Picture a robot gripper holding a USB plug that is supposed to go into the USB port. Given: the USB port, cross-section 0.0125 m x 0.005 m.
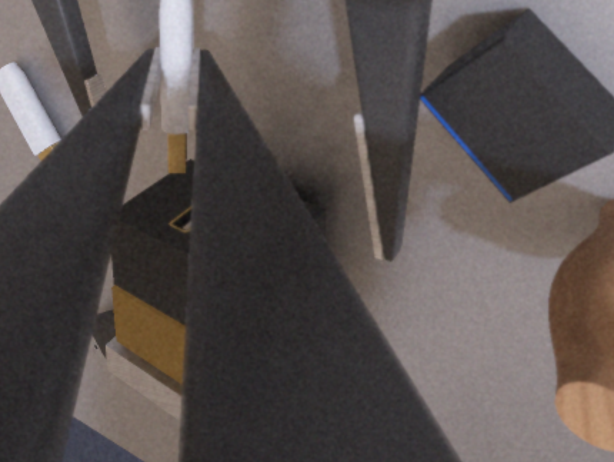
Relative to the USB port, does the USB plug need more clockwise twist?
Yes.

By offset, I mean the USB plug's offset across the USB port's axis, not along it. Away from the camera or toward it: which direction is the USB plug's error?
Away from the camera.

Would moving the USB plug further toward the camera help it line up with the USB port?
Yes

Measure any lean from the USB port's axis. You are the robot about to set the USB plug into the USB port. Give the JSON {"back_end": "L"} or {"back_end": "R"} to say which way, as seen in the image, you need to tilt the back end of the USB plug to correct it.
{"back_end": "L"}

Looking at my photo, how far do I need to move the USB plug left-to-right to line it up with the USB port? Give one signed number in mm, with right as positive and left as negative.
+3.5 mm

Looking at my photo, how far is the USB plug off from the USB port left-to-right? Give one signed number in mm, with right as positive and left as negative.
-3.5 mm

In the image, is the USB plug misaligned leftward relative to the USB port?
Yes
